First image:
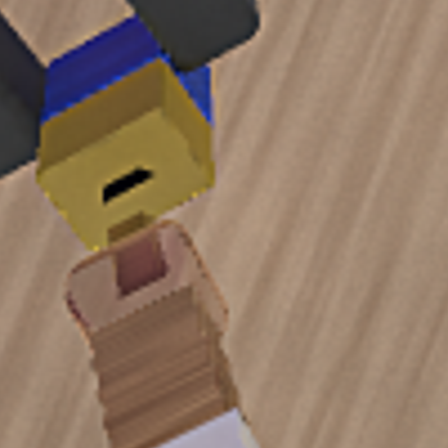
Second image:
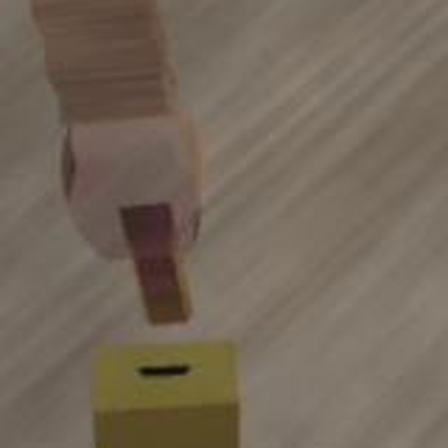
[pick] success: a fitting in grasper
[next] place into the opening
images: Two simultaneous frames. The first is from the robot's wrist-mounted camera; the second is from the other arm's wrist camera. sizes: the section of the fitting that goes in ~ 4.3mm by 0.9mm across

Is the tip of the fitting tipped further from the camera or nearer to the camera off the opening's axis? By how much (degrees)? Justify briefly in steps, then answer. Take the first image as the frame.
If it were straight, the fitting would be seen about 29° from end-on
It's seen about 23° from end-on
Its tail end leans 29 - 23 = 6° nearer to the camera, so its tip points further from the camera
Final answer: further, 6°

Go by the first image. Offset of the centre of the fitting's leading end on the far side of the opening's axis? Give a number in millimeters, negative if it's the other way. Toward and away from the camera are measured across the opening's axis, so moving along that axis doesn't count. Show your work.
The first image: tip at (127, 223), opening at (125, 183)
The second image: tip at (169, 321), opening at (164, 371)
Let g be the gap along the axis, d the offset away from the first image's camera, and s the offset to the right in the first image
s ≈ 0.3 mm
In the first image it looks 3.4 mm out along the axis: 0.47 g + 0.88 d = 3.4
In the second image it looks 4.4 mm out along the axis: 0.78 g + 0.52 d + 0.35 s = 4.4
Solving: g = 4.6 mm, d = 1.4 mm
Final answer: 1.4

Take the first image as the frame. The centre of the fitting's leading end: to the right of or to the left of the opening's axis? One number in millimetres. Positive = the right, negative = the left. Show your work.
Tip at (127, 223), opening at (125, 183)
Gap along the axis ≈ 4.4 mm
Pushed straight in, it lands at (128, 198)
Its miss has a component of 3.3 px to the right
Scale that way ≈ 11.87 px/mm
Offset = 3.3 / 11.87 = 0.3 mm
Final answer: 0.3

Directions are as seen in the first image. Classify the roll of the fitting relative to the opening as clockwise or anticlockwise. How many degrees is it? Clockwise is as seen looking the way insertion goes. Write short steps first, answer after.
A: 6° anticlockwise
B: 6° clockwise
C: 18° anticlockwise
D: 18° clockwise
Across its tip, its midline runs from (105, 235) to (150, 212)
Matched to the opening, that would run from (106, 237) to (148, 210)
So it's rolled about 6° clockwise
Final answer: B

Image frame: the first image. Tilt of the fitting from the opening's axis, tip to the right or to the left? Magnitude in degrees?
left, 6°

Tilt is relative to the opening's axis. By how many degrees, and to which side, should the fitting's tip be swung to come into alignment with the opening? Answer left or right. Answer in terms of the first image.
6 degrees, right
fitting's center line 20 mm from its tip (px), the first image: (151, 323)
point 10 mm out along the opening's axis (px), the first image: (123, 240)
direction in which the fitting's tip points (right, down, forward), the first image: [-0.26, -0.35, 0.90]
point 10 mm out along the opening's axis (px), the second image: (160, 279)
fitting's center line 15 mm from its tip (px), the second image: (137, 181)
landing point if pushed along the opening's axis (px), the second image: (170, 361)

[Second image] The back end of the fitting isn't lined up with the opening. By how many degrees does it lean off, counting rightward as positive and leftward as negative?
-9°

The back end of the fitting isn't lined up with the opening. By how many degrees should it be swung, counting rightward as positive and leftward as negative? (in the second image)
+9°
